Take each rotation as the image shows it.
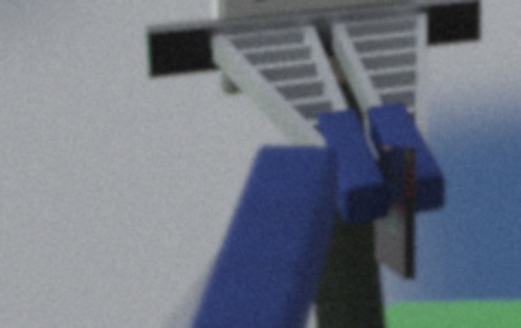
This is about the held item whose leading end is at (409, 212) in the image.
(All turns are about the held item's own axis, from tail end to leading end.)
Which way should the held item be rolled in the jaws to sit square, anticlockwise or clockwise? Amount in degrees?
6° anticlockwise
